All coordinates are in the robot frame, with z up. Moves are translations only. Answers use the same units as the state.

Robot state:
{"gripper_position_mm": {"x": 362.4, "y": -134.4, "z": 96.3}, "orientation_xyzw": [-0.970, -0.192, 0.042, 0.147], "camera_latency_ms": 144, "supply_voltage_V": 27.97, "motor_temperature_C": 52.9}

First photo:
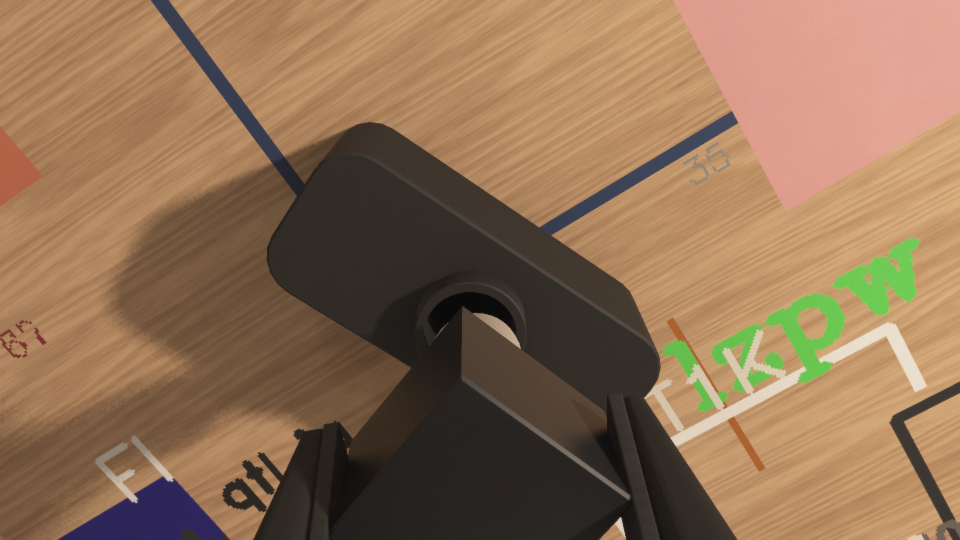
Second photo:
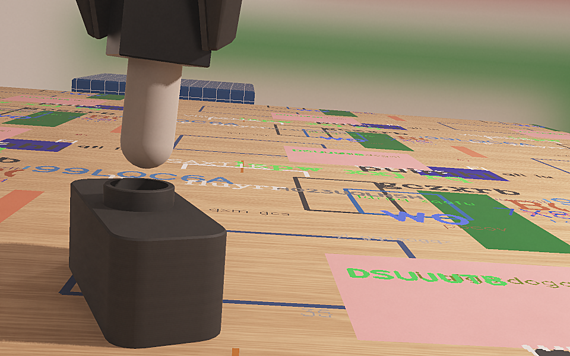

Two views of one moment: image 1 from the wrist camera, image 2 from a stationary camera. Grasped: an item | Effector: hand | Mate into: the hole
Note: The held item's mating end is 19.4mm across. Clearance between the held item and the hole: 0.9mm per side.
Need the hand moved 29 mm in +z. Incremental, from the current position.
{"x": 0.0, "y": 0.0, "z": 29.0}
